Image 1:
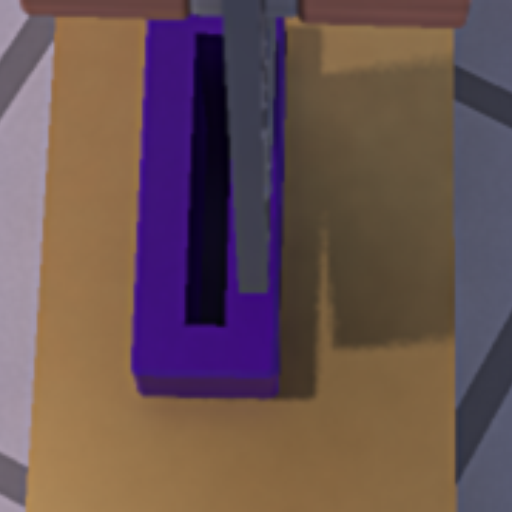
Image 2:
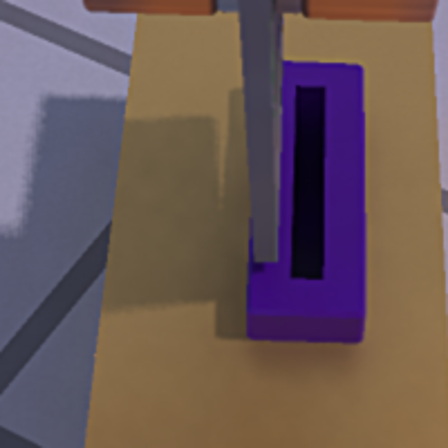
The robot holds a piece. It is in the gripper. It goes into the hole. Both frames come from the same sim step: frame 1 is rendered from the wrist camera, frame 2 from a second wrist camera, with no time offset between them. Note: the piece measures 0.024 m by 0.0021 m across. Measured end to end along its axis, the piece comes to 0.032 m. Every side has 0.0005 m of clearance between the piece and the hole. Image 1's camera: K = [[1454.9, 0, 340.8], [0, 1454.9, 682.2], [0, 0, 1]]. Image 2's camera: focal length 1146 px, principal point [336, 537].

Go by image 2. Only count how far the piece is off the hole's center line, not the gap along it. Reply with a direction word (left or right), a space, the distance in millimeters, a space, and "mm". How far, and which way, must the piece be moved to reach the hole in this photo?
right 3.8 mm
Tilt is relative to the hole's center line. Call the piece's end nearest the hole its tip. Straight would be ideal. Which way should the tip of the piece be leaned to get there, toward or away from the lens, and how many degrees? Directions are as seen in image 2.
Toward the lens, 7°
